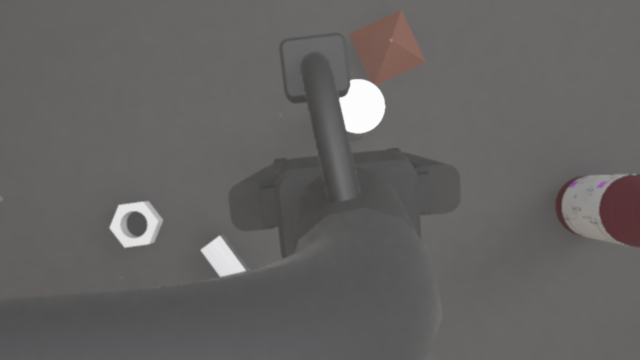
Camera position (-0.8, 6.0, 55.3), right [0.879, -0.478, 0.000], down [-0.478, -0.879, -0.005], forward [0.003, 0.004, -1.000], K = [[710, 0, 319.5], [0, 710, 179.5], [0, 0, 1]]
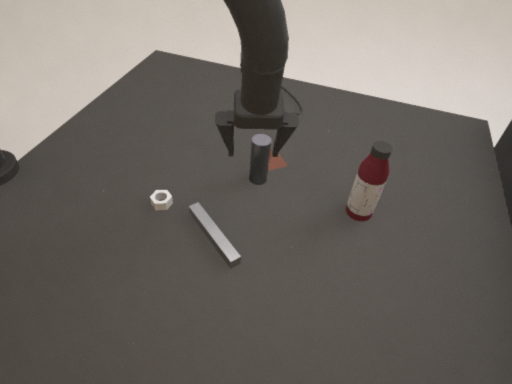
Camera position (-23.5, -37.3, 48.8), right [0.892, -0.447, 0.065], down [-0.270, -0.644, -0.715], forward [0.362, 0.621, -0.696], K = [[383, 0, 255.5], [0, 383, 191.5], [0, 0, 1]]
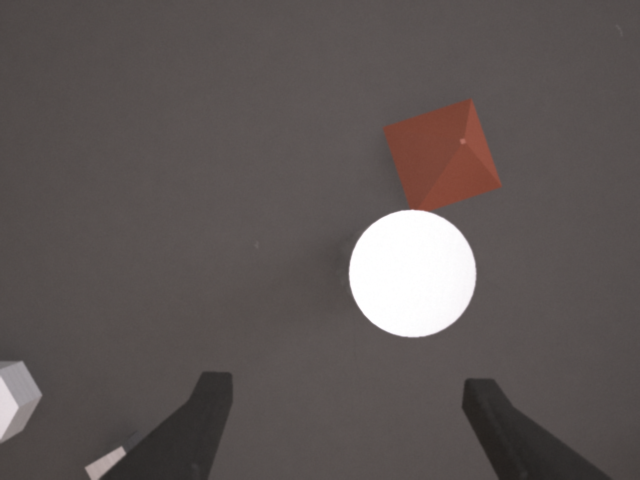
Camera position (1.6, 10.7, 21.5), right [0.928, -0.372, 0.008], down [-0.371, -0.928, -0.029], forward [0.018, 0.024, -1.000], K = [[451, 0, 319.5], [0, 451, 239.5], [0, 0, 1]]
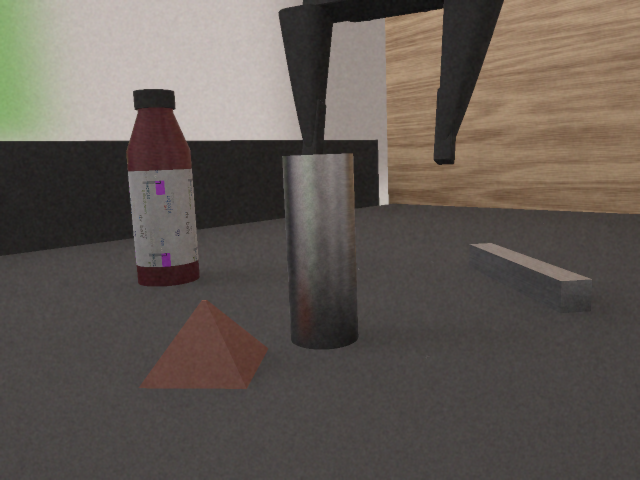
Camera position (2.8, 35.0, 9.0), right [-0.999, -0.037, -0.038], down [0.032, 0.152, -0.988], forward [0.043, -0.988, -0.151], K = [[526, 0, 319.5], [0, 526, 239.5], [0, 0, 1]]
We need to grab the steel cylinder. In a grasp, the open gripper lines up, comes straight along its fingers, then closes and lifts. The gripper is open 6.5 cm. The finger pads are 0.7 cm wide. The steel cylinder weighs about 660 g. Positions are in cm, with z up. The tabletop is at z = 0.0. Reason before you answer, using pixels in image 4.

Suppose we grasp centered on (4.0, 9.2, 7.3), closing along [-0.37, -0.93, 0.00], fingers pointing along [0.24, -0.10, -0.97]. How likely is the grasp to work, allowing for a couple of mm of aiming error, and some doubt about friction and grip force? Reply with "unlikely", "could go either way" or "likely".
Open fingertips: (284, 198) and (339, 189)
Their height above the table: 7.3 cm
Way in: clear.
The fingers overlap it by 2.0 cm from their tips.
Width at the pads: 3.4 cm
Once gripped, the pads press on it head-on.
Weight: about 660 g
Center of mass: (321, 248)
The pads can hold that.
Answer: likely
